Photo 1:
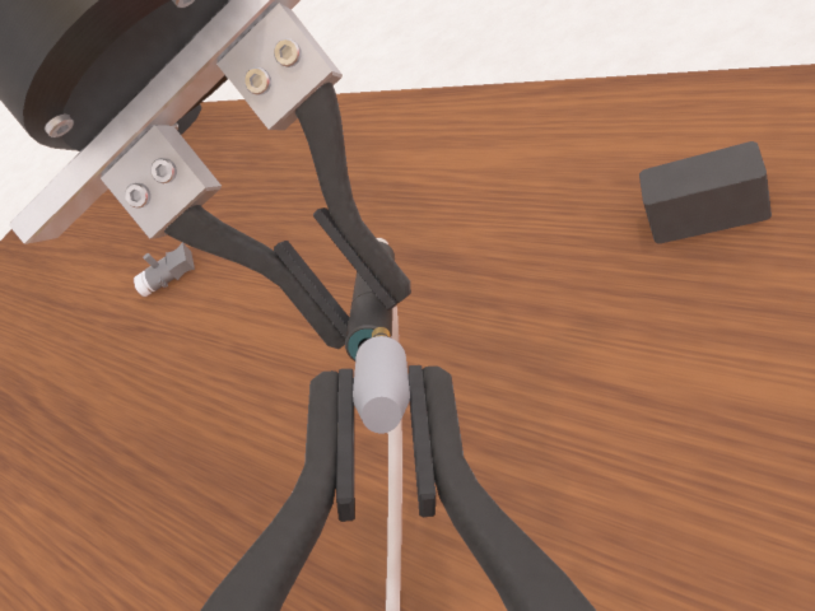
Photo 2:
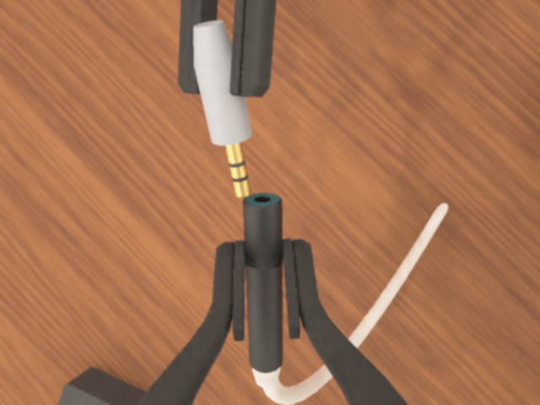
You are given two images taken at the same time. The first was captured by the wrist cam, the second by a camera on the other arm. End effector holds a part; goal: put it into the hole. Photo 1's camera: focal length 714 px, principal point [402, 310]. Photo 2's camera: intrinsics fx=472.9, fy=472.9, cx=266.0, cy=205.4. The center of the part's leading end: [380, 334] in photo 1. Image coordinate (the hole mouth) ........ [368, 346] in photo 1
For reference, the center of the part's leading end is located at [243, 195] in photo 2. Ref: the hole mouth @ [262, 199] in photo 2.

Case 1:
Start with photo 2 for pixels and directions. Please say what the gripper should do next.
Swing the part's rear end 8° right and 6° farther from the camera, pivoting on its tip. Move the part 4 mm right and 1 mm farther from the camera. Then push it straight in.
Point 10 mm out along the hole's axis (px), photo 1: [365, 373]
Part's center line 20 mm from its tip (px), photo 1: [381, 372]
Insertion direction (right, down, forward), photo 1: [0.01, -0.44, 0.90]
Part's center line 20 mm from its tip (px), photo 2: [226, 109]
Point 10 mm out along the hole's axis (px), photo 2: [261, 157]
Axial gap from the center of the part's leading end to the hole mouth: 1 mm
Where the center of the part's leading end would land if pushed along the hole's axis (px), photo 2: [244, 201]
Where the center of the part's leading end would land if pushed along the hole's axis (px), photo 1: [381, 331]
